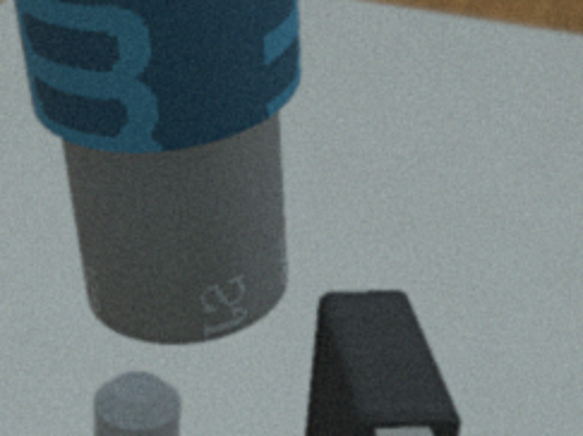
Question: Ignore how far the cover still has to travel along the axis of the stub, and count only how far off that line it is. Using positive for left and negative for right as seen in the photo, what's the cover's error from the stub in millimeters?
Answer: -5 mm

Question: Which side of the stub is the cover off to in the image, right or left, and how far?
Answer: Right, 5 mm

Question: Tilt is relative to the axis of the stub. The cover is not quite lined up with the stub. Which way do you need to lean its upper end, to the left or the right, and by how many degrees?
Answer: To the right, 8°

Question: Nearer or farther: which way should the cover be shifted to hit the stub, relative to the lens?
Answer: Nearer

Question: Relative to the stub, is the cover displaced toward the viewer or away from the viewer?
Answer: Away from the viewer

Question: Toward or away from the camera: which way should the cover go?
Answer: Toward the camera
